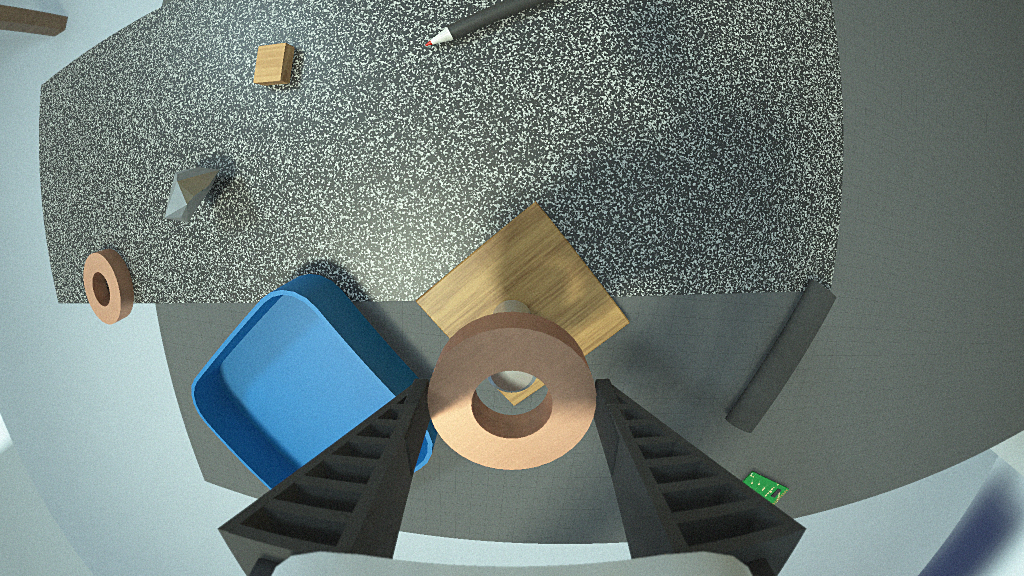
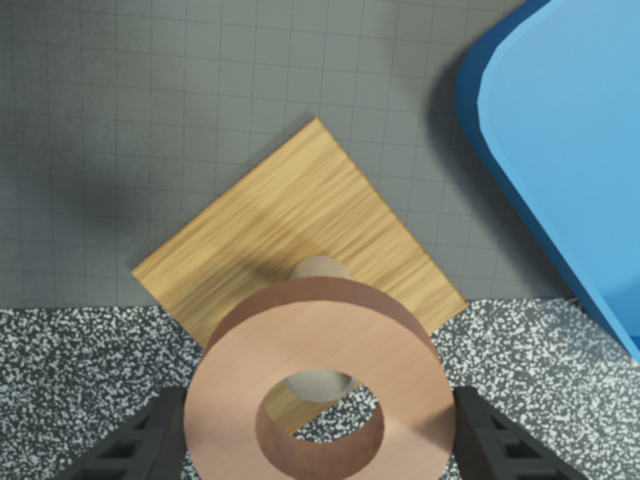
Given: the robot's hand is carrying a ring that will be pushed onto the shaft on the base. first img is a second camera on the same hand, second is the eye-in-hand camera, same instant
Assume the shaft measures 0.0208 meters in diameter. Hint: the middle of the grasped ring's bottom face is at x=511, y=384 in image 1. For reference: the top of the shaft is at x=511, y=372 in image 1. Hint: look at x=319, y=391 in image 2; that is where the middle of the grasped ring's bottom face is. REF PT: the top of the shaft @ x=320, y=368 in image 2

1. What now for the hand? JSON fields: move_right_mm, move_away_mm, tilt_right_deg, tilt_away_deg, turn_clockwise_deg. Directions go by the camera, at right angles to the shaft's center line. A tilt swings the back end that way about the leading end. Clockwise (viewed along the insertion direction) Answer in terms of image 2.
{"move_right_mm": 0.0, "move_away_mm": -0.4, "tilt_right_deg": 0, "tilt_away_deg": 0, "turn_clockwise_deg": 0}
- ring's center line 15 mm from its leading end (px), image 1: x=511, y=406
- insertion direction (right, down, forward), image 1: [0.00, -0.28, 0.96]
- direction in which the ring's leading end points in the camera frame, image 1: [0.00, -0.28, 0.96]
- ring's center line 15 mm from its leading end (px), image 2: x=319, y=427
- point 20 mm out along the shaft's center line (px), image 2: x=320, y=412
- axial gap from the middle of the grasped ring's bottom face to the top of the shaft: 10.1 mm
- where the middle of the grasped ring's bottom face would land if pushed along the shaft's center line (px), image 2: x=319, y=370
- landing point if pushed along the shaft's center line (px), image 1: x=511, y=371
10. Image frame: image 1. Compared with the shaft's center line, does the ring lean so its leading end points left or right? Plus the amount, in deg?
0°
